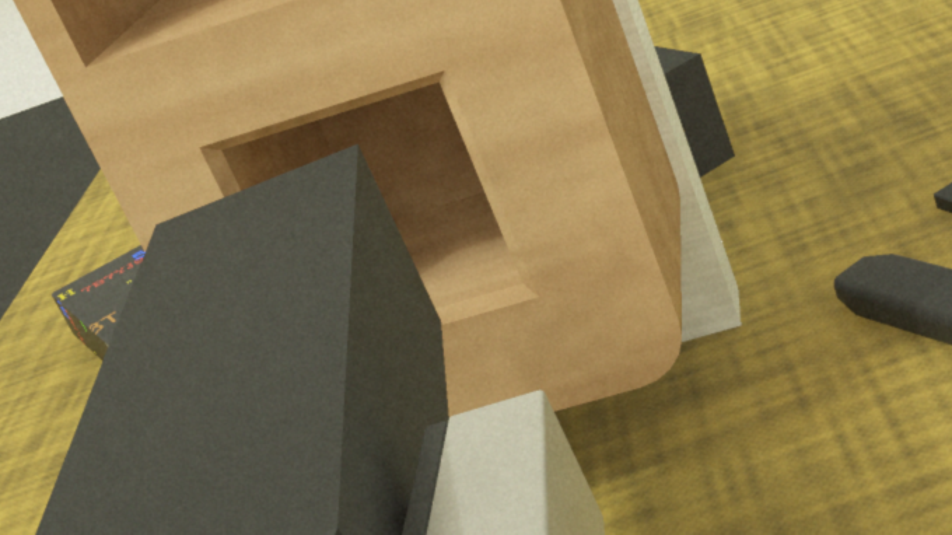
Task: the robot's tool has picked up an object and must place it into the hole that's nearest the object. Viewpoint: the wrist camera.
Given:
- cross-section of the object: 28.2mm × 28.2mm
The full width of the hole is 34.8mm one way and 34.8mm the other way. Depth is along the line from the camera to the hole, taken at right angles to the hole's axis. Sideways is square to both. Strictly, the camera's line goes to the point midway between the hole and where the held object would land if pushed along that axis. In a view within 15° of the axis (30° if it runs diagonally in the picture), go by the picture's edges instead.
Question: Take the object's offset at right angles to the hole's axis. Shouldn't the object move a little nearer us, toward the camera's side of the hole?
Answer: No
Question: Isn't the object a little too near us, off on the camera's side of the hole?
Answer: Yes
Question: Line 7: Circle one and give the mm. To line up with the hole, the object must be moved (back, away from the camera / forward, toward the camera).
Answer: Back, away from the camera, 0.9 mm
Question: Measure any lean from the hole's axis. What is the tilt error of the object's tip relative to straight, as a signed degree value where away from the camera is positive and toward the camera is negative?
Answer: +8°
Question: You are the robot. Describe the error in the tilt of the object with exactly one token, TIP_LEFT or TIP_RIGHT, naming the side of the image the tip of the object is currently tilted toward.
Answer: TIP_LEFT
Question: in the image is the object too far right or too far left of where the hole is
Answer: too far left
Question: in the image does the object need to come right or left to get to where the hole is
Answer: right
